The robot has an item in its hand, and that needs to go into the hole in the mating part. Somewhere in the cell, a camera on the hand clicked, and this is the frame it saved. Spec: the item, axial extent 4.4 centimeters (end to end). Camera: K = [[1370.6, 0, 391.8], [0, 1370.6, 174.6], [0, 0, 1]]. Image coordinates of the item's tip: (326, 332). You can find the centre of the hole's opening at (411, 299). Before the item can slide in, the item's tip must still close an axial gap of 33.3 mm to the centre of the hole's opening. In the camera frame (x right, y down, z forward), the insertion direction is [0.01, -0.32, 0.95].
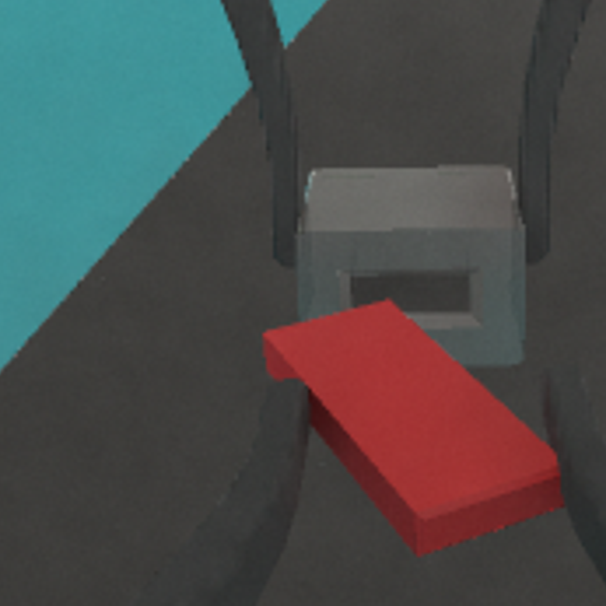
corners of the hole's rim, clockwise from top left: (350, 280), (472, 278), (472, 318), (351, 319)
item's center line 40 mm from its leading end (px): (475, 490)
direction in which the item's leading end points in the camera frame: [-0.43, -0.31, 0.85]
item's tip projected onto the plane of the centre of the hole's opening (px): (339, 238)

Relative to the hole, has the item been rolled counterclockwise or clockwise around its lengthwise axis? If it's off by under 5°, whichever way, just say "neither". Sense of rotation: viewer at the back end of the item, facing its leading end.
neither

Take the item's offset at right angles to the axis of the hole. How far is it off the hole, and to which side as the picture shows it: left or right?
11.6 mm to the left

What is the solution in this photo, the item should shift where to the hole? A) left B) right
B

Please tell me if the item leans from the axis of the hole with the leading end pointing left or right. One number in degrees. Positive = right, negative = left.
-26

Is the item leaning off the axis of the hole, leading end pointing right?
no

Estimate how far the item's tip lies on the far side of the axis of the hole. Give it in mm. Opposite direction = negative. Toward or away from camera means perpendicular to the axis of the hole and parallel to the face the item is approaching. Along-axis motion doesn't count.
-9.3

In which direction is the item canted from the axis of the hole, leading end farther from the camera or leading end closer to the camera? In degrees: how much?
0°
